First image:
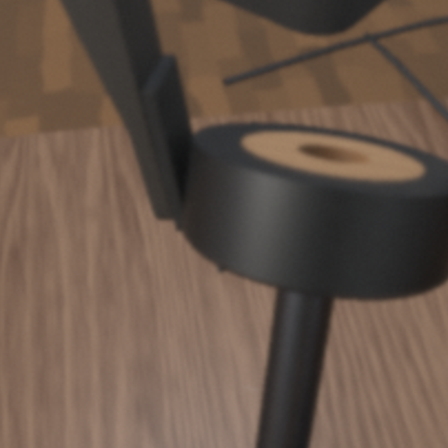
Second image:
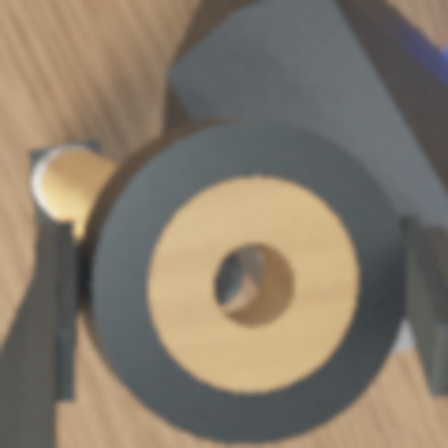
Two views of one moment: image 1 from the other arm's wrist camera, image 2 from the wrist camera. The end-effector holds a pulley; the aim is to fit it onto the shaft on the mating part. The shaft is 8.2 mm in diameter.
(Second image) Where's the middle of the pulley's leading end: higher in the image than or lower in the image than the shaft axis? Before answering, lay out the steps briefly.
Leading end at [224, 272], shaft at [215, 278]
Gap along the axis ≈ 2.0 mm
Pushed straight on, it lands at [220, 269]
Its miss has a component of 9.1 px toward the top of the picture
Scale that way ≈ 8.08 px/mm
Offset = 9.1 / 8.08 = 1.1 mm
Answer: Higher
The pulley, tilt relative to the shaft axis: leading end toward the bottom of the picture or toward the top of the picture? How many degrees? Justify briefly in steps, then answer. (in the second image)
Leading end at [224, 272]
10 mm back along its center line: [246, 281]
If it were straight, that would be at [245, 285]
The difference has a component of 3.6 px toward the top of the picture
At about 8.62 px/mm, that's 3.6 / 8.62 = 0.4 mm
Its rear end leans asin(0.4 / 10) = 2° that way, so its leading end points toward the bottom of the picture
Answer: 2 deg down
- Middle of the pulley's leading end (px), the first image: [317, 248]
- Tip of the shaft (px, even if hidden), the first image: [309, 263]
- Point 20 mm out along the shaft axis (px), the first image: [330, 119]
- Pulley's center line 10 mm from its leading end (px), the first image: [329, 177]
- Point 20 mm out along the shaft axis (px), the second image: [258, 307]
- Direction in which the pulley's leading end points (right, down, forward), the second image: [-0.18, -0.11, 0.98]
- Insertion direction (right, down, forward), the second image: [-0.17, -0.15, 0.97]
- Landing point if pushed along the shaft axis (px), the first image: [315, 261]
